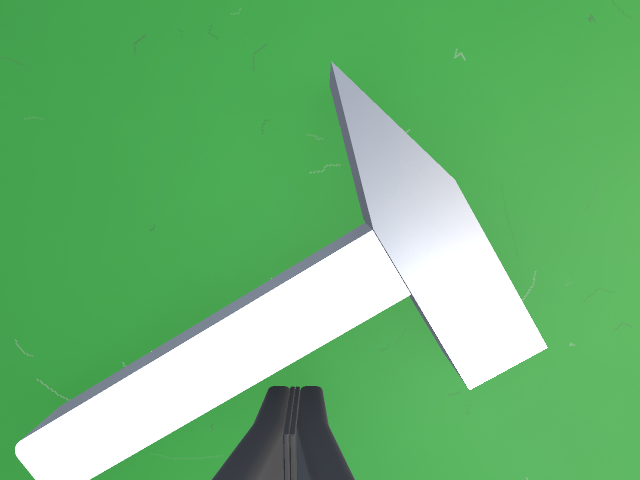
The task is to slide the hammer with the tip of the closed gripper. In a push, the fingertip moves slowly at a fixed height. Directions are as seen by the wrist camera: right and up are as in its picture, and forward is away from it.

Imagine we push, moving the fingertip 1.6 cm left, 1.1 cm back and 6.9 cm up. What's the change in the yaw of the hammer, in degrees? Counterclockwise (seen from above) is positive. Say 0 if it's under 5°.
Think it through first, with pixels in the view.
The push goes from [295, 416] to [247, 228].
In the view, it goes mostly up.
The center of mass is at [410, 256].
The push's line passes left of the center of mass.
Pushing up, left of the center of mass, turns it clockwise.
Answer: -51
